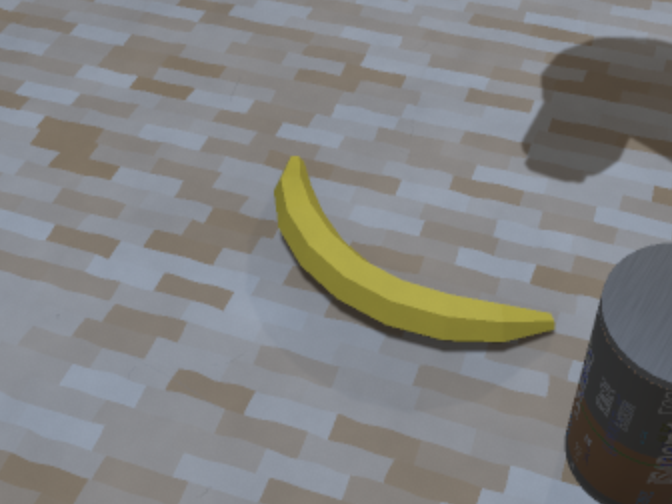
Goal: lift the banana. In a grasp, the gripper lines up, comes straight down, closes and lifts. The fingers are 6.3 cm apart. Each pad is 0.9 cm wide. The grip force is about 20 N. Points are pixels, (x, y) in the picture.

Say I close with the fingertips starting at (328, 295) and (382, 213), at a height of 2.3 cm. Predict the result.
It slips out of the fingers as they lift.
